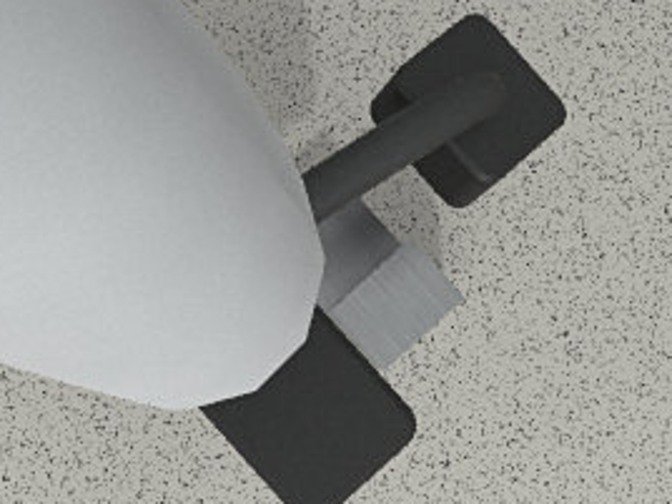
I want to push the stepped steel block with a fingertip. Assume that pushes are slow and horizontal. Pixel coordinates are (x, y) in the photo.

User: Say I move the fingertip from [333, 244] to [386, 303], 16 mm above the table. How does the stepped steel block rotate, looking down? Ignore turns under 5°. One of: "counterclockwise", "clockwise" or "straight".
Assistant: straight
